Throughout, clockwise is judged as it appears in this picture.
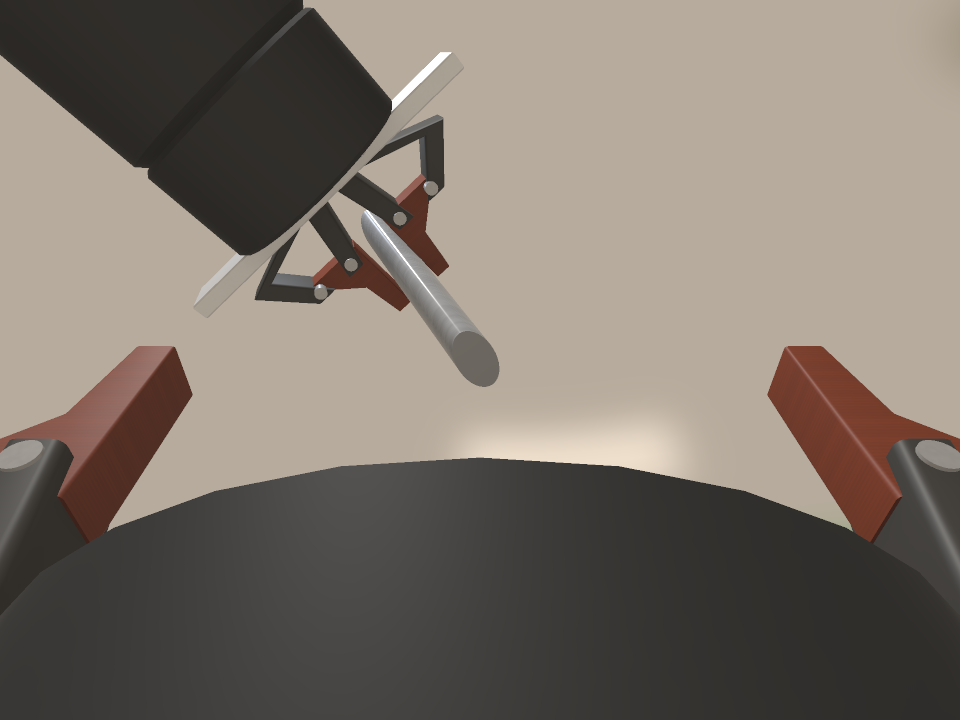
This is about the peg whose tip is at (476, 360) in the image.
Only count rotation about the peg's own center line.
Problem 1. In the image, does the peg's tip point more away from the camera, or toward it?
toward
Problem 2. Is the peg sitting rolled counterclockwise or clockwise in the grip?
clockwise
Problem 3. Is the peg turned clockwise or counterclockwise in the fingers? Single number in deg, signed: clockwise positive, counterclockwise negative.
+11
